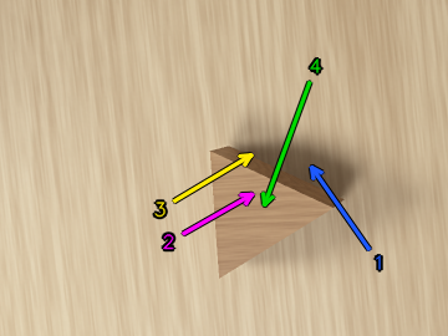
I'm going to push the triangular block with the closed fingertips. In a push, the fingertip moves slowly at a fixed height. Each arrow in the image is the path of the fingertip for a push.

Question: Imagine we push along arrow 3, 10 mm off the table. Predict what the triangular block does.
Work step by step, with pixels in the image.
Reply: The push goes from (174, 200) to (250, 155).
In the image, it goes mostly right.
The center of mass is at (262, 208).
The push's line passes above the center of mass.
Pushing right, above the center of mass, turns it clockwise.
Answer: It slides, and turns clockwise by about 40° (seen from above).
